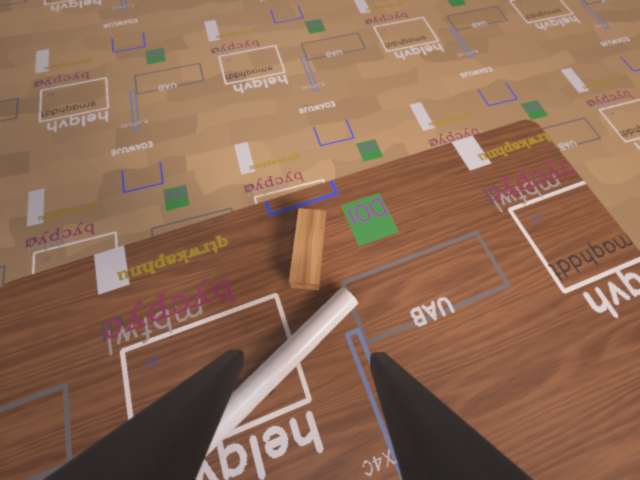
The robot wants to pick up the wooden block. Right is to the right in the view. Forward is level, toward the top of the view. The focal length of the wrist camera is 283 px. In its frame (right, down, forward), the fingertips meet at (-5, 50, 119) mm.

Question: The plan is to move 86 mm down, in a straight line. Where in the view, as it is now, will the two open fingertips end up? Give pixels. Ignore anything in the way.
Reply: (272, 353) and (347, 354)

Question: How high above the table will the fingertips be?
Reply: 26 mm

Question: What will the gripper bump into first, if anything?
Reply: Nothing

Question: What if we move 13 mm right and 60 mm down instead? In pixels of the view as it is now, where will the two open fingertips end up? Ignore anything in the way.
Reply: (287, 354) and (373, 356)

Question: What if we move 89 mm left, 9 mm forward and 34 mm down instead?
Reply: (95, 337) and (193, 339)

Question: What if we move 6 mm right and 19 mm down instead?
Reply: (265, 357) and (375, 359)

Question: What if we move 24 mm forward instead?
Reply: (248, 300) and (366, 303)

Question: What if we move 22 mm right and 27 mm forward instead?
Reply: (298, 295) and (414, 297)

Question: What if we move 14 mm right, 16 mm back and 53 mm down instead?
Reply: (287, 385) and (379, 387)

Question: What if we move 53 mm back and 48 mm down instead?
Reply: (255, 467) and (359, 468)

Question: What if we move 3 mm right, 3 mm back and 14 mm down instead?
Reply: (256, 365) and (370, 367)
